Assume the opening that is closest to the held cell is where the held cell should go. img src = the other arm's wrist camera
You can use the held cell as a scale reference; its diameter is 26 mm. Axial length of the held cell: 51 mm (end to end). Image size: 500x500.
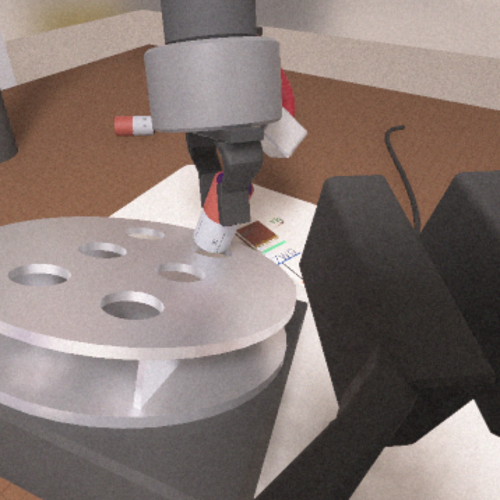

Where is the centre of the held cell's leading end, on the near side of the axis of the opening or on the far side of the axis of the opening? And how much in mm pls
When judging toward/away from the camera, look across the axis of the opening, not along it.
Unclear from this view: probably between 3.0 mm to the near side and 11.0 mm to the far side. I'd look again from closer, or from another side.
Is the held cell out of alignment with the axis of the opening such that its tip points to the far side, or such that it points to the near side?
far side
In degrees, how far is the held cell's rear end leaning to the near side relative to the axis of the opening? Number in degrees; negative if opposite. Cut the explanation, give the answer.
27
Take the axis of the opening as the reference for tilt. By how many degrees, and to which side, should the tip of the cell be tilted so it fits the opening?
10° to the right
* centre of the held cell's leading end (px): (211, 239)
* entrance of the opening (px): (211, 250)
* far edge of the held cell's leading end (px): (214, 227)
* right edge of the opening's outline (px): (232, 253)
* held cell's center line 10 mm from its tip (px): (215, 229)
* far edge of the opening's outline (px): (212, 244)
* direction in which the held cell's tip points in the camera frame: [-0.28, 0.73, 0.62]
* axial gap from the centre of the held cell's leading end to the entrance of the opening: 6.1 mm
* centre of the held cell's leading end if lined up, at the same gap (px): (213, 242)
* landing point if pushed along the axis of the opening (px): (209, 247)
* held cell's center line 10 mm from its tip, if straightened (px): (213, 225)
